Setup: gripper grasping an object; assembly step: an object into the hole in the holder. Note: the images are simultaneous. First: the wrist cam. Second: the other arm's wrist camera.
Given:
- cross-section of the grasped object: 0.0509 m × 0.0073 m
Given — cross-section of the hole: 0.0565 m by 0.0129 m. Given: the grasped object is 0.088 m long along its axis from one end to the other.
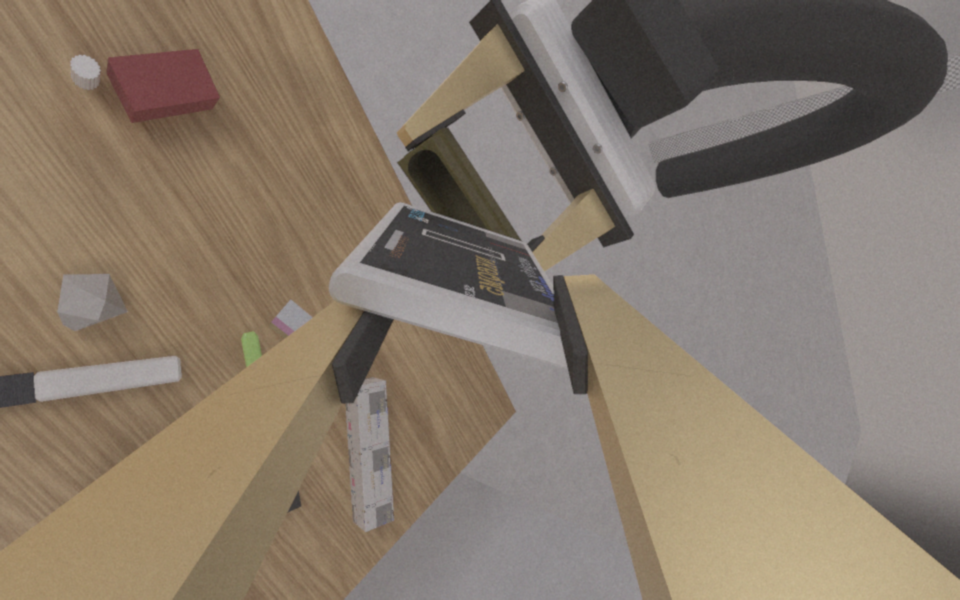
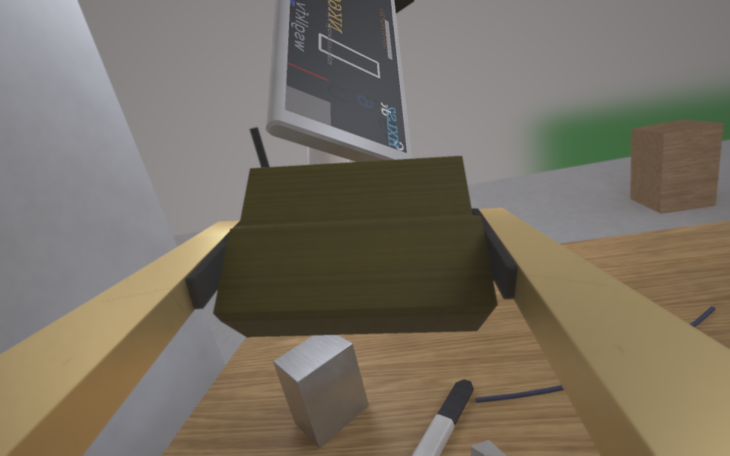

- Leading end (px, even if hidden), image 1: (461, 232)
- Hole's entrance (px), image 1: (459, 218)
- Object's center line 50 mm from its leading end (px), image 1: (462, 268)
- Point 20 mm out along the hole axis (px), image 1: (453, 230)
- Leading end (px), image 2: (346, 153)
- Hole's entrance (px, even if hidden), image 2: (356, 178)
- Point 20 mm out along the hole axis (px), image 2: (357, 128)
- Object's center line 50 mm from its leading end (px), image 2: (342, 37)
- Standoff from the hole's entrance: 10.0 mm
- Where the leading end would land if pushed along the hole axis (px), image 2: (345, 179)
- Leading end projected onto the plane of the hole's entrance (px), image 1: (464, 225)
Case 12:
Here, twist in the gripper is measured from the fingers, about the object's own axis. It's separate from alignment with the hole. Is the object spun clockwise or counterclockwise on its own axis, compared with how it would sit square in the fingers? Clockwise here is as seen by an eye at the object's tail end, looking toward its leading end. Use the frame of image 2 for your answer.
Clockwise
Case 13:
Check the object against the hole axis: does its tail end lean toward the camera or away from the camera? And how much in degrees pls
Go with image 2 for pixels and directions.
Toward, 6.9 degrees
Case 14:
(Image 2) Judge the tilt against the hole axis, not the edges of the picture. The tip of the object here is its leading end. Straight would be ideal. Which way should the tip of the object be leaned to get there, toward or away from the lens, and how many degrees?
Toward the lens, 6.9°
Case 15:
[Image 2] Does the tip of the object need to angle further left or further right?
Further left
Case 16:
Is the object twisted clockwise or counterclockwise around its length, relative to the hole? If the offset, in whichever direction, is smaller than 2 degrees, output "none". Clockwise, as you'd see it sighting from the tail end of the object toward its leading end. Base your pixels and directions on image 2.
Counterclockwise
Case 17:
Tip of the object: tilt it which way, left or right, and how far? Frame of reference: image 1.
6.9° to the right
